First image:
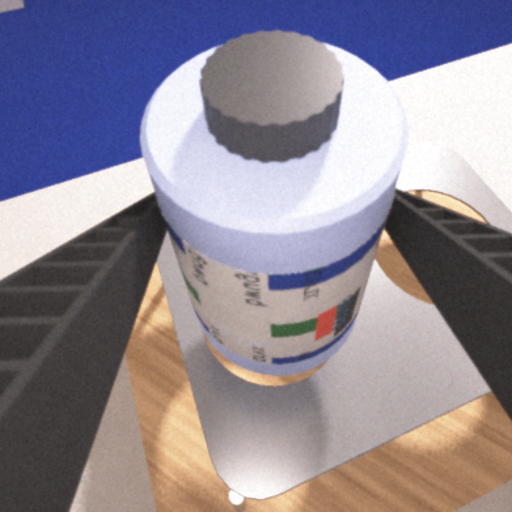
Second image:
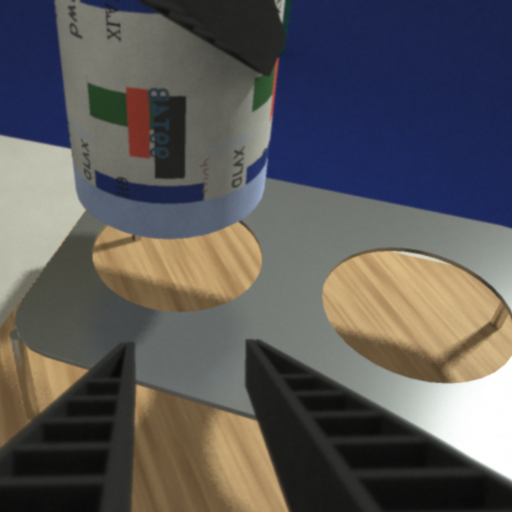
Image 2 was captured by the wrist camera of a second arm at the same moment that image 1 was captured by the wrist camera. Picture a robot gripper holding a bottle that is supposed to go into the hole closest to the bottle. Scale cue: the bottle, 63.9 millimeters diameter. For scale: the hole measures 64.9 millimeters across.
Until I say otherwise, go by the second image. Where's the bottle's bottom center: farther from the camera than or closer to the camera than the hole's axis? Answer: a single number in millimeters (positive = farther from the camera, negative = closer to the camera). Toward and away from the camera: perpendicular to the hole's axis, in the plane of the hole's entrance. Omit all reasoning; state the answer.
-5.3
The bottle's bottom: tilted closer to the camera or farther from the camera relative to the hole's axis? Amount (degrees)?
2° closer
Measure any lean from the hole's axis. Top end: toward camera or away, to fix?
toward
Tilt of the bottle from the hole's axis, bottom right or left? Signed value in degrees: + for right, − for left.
1
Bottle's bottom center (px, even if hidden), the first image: [275, 288]
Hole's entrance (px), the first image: [271, 306]
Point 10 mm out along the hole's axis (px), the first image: [271, 297]
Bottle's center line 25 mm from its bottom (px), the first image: [274, 257]
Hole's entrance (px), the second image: [177, 250]
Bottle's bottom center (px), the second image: [169, 185]
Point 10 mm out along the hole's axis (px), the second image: [177, 230]
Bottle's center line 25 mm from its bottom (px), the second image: [169, 119]
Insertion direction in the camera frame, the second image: [0.00, 0.75, 0.67]
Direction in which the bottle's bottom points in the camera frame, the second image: [0.02, 0.77, 0.64]
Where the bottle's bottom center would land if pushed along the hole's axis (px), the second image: [167, 259]
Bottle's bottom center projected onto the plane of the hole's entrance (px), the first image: [272, 320]
